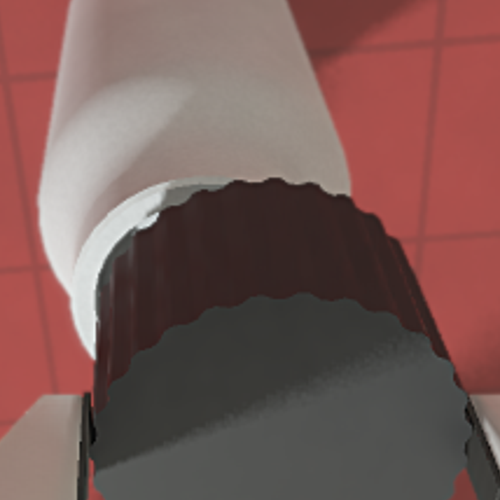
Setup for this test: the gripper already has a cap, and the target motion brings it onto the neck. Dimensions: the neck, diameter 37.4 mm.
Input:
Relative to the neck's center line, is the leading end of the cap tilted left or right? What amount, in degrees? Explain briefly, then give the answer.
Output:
Leading end at (256, 327)
20 mm back along its center line: (271, 415)
If it were straight, that would be at (271, 416)
The difference has a component of 0.2 px right
At about 8.31 px/mm, that's 0.2 / 8.31 = 0.0 mm
Its rear end leans asin(0.0 / 20) = 0° that way
Answer: 0°
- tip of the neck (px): (202, 302)
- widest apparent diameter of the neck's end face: 254 px
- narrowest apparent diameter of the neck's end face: 218 px
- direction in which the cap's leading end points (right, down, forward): [0.00, -0.61, 0.79]
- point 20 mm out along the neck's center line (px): (210, 384)
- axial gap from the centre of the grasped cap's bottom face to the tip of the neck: 6.7 mm
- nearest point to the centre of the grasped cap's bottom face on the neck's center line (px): (205, 327)
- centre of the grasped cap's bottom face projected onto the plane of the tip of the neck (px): (252, 302)
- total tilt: 0°
